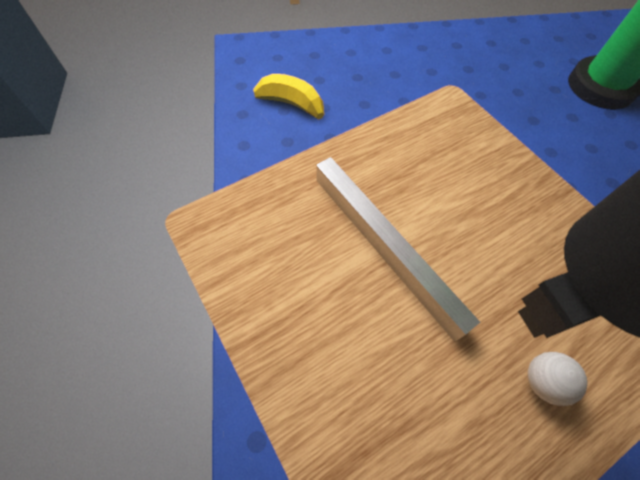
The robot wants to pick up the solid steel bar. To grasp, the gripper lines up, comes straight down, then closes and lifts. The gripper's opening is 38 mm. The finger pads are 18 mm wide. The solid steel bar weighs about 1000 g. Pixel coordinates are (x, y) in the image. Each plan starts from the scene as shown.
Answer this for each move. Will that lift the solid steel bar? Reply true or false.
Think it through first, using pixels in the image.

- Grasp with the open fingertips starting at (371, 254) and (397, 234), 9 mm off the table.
Way in: clear.
The fingers overlap it by 20 mm from their tips.
Width at the pads: 20 mm
Once gripped, the pads press on it about 5° from head-on.
Weight: about 1000 g
Center of mass: (387, 241), 1 mm horizontally from the middle of where it's gripped
The pads can hold that.
Answer: true

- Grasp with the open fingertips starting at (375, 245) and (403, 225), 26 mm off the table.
Way in: clear.
The fingers overlap it by 3 mm from their tips.
Width at the pads: 19 mm
Once gripped, the pads press on it head-on.
Weight: about 1000 g
Center of mass: (387, 241), 2 mm horizontally from the middle of where it's gripped
The pads can hold that.
Answer: true

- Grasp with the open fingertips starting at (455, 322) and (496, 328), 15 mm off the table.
Way in: a finger hits the solid steel bar at (454, 308).
Answer: false

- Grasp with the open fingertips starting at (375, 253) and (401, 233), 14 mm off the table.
Way in: clear.
The fingers overlap it by 16 mm from their tips.
Width at the pads: 20 mm
Once gripped, the pads press on it head-on.
Weight: about 1000 g
Center of mass: (387, 241), 2 mm horizontally from the middle of where it's gripped
The pads can hold that.
Answer: true

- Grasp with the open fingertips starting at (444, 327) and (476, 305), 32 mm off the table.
Way in: clear.
Between the pads: nothing. They close 2 mm short of it.
Answer: false

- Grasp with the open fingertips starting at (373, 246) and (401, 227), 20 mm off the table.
Way in: clear.
The fingers overlap it by 9 mm from their tips.
Width at the pads: 19 mm
Once gripped, the pads press on it head-on.
Weight: about 1000 g
Center of mass: (387, 241), 2 mm horizontally from the middle of where it's gripped
The pads can hold that.
Answer: true
